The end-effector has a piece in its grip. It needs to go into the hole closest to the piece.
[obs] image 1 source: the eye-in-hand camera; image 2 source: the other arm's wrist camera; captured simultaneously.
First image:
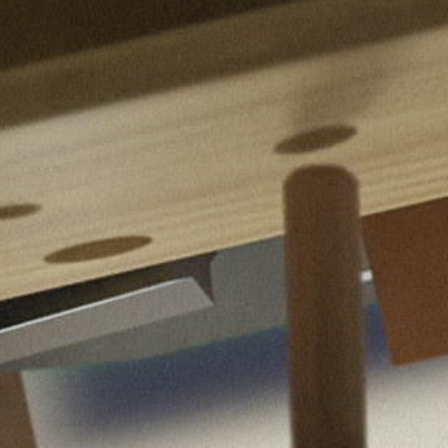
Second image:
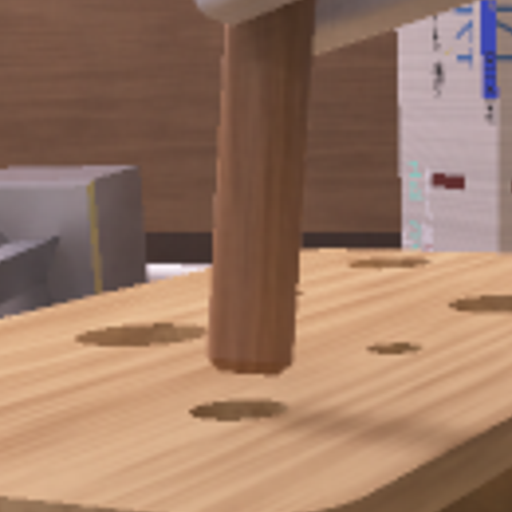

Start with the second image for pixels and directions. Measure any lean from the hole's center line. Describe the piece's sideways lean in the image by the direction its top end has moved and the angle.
Right, 7°
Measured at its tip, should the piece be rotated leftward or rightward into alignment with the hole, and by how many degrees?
Rightward, 7°
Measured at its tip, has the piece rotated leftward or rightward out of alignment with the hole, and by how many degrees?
Leftward, 7°
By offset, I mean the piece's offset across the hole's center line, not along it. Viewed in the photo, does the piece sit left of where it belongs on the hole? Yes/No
No
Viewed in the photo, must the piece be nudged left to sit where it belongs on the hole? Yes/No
Yes
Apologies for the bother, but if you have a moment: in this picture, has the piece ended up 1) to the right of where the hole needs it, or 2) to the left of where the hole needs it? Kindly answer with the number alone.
1
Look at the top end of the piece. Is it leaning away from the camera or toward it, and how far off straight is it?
Away from the camera, 9 degrees
